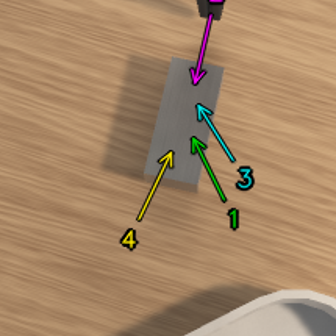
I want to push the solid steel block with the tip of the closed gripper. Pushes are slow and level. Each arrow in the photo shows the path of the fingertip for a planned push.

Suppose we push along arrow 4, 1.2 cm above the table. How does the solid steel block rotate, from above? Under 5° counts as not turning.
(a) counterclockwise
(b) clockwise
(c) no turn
c
